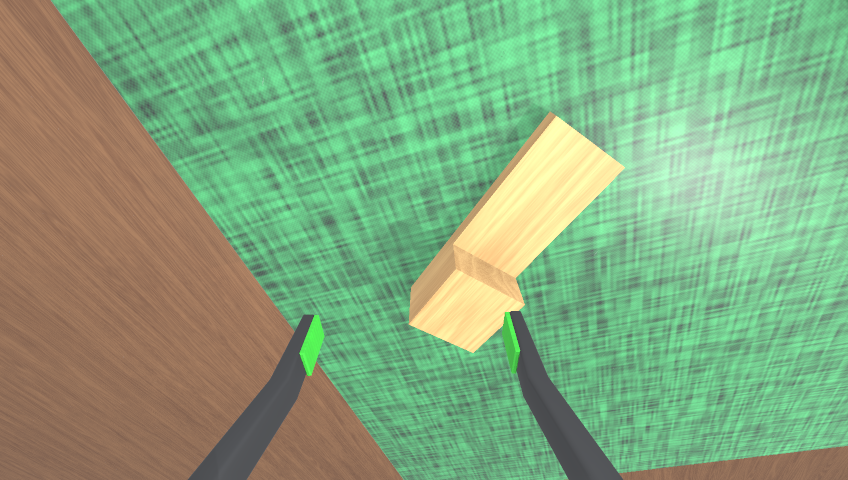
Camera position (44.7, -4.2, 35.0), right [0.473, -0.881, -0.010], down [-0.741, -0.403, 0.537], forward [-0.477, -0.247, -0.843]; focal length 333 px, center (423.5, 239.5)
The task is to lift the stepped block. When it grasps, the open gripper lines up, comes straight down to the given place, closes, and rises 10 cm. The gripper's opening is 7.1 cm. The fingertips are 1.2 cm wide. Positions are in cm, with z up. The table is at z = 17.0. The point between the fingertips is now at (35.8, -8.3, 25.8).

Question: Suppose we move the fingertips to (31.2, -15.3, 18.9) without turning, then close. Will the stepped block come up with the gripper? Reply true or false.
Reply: false

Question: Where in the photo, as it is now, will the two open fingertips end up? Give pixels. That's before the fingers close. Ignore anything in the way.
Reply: (425, 326) and (529, 324)

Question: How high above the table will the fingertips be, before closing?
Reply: 1.9 cm

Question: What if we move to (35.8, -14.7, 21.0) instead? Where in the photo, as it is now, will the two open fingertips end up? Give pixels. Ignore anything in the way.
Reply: (453, 300) and (581, 297)

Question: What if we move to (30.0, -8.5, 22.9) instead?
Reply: (305, 351) and (433, 349)
